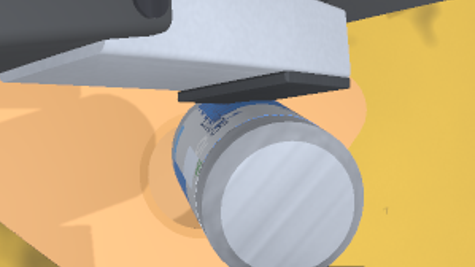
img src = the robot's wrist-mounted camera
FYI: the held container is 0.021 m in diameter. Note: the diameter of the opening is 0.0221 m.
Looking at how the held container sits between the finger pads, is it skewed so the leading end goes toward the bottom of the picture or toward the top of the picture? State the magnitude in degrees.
15° up
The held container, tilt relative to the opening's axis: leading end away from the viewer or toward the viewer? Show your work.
Leading end at [233, 149]
30 mm back along its center line: [277, 196]
If it were straight, that would be at [308, 133]
The difference has a component of 37.7 px toward the viewer
At about 7.09 px/mm, that's 37.7 / 7.09 = 5.3 mm
Its back end leans asin(5.3 / 30) = 10° that way, so its leading end points away from the viewer
Final answer: away
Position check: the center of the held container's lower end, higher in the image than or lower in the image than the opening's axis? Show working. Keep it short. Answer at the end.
Leading end at [233, 149], opening at [202, 174]
Gap along the axis ≈ 30.6 mm
Pushed straight in, it lands at [183, 160]
Its miss has a component of 17.0 px toward the top of the picture
Scale that way ≈ 4.93 px/mm
Offset = 17.0 / 4.93 = 3.4 mm
Final answer: higher
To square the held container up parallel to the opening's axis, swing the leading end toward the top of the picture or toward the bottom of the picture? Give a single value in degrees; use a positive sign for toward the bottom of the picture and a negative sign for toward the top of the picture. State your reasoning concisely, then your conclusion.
Leading end at [233, 149]
30 mm back along its center line: [277, 196]
If it were straight, that would be at [308, 133]
The difference has a component of 57.0 px toward the bottom of the picture
At about 7.73 px/mm, that's 57.0 / 7.73 = 7.4 mm
Its back end leans asin(7.4 / 30) = 14° that way, so its leading end points toward the top of the picture
Final answer: +14
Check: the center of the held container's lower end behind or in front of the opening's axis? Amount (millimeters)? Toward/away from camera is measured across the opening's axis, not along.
3.3 mm in front
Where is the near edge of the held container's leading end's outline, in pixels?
[182, 156]
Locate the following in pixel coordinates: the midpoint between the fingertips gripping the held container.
[302, 181]
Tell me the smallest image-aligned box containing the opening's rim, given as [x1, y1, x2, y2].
[149, 120, 252, 228]
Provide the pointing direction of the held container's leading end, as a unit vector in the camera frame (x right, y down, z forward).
[-0.28, -0.29, 0.92]
